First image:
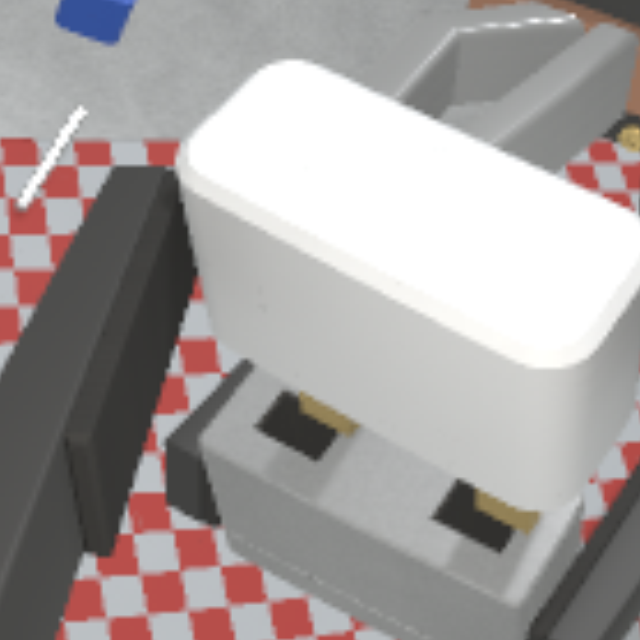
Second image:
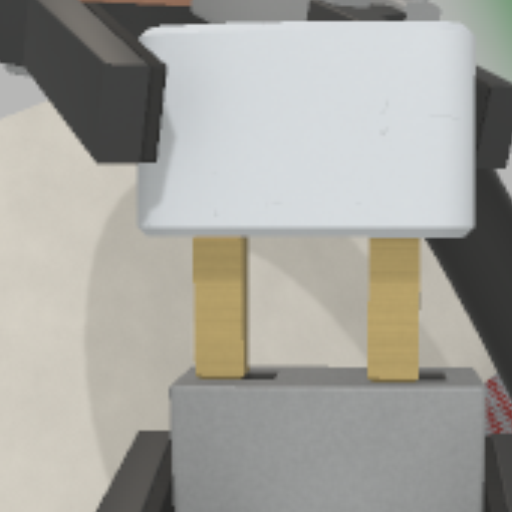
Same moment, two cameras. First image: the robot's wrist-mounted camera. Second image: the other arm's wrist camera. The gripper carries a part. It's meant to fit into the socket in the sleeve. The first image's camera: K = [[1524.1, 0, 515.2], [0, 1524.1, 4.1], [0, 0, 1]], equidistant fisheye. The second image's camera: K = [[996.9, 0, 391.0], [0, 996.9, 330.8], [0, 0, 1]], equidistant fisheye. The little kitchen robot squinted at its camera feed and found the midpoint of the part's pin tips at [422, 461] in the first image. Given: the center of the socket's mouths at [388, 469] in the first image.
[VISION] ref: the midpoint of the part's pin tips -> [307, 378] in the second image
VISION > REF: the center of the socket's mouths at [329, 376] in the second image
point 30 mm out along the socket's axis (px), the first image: [373, 301]
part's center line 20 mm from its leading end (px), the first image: [416, 354]
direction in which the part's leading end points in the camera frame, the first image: [-0.02, 0.74, 0.67]
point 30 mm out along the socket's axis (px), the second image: [329, 143]
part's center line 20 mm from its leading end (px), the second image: [306, 220]
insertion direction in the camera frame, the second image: [-0.01, 0.99, 0.14]
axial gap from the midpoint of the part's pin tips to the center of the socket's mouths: 0.2 mm
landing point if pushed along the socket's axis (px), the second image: [307, 379]
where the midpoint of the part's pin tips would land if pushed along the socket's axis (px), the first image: [422, 461]
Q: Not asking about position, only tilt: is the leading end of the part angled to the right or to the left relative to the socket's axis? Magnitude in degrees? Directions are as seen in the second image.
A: 0°
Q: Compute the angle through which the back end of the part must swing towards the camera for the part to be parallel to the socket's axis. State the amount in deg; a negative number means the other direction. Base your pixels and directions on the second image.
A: 0
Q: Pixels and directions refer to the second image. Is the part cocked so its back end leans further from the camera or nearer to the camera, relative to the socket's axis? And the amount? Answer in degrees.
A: 0°
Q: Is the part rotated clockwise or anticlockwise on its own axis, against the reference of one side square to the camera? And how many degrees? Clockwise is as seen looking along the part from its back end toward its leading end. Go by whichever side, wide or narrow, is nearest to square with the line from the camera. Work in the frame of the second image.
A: 7° clockwise
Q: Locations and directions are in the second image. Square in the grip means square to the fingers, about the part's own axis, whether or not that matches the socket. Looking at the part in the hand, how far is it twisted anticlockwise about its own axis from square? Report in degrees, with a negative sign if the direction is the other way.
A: -31
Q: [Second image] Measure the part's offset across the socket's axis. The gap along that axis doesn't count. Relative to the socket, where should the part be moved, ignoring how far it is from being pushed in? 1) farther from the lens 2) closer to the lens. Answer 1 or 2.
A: 1
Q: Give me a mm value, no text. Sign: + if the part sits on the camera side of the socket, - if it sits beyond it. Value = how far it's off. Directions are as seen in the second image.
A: 2.4
